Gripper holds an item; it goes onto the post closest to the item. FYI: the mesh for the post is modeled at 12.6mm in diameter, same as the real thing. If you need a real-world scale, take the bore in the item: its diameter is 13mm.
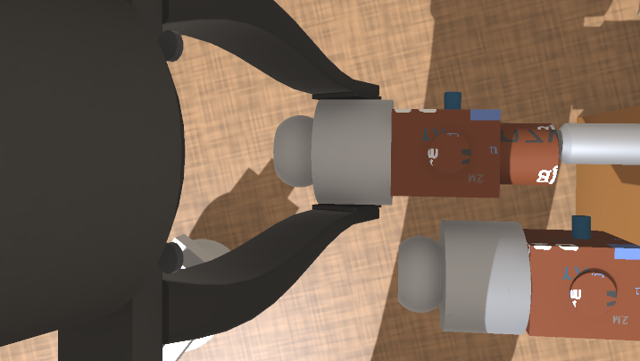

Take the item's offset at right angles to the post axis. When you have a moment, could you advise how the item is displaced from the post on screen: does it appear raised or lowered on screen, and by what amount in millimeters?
Lowered, 3.4 mm
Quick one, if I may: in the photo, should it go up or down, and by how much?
Up, 3.4 mm
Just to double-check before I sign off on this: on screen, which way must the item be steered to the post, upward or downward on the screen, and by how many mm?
Upward, 3.4 mm
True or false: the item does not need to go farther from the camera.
True
